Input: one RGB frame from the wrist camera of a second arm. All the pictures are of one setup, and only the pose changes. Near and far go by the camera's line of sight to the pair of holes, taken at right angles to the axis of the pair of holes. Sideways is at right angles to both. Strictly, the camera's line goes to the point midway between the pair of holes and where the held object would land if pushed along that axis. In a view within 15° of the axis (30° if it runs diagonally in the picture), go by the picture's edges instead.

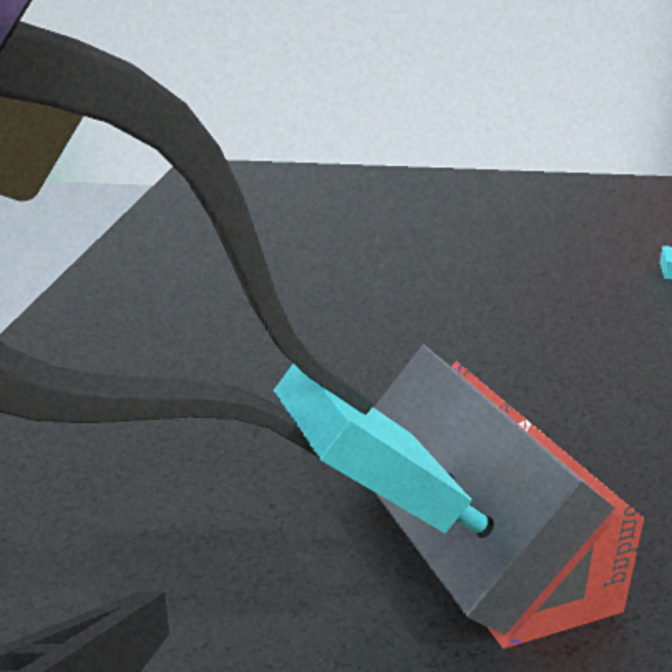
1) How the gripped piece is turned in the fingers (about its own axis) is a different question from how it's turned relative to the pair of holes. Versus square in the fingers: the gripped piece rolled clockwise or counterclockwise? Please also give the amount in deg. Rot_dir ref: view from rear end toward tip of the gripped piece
0°

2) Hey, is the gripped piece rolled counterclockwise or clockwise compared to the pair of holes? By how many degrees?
0°

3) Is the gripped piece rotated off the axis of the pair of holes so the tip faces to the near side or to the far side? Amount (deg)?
0°

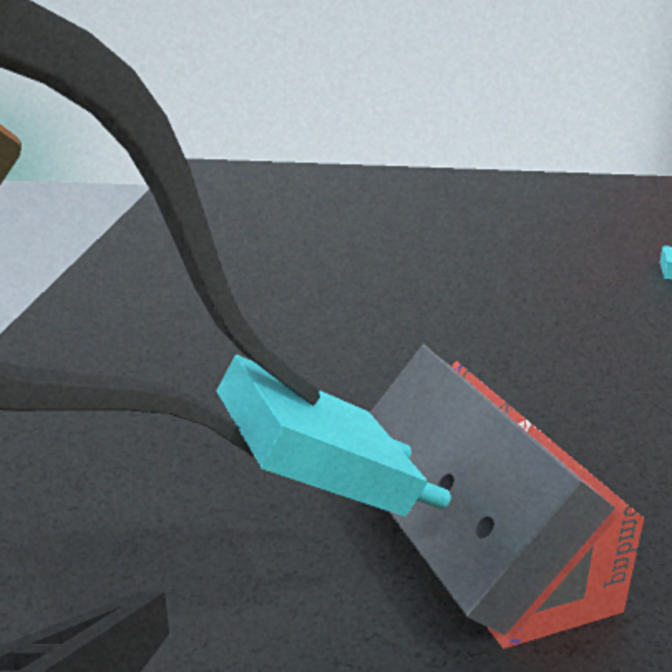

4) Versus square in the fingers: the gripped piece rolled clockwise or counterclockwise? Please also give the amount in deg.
clockwise, 11°

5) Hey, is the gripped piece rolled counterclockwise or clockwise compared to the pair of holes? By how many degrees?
clockwise, 1°

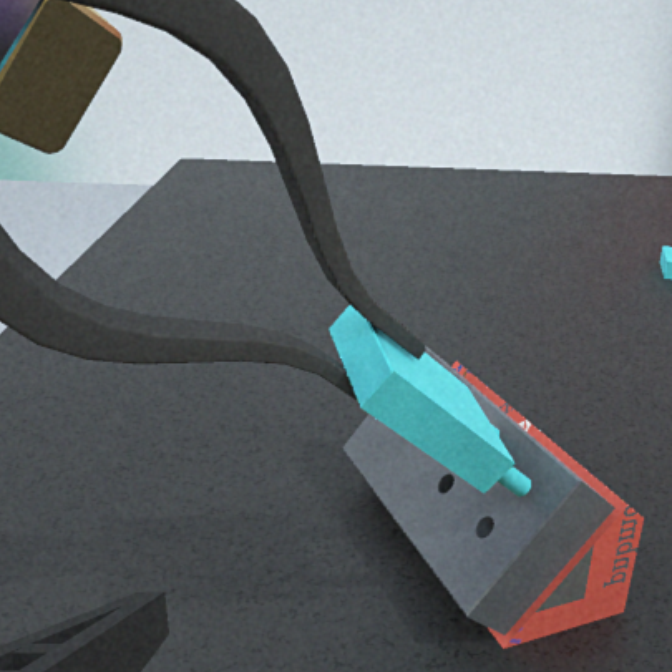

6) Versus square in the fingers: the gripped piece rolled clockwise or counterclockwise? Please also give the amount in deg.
clockwise, 9°

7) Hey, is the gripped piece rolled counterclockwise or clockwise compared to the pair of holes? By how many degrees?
clockwise, 9°

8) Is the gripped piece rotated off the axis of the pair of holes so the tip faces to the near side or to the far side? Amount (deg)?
near side, 3°
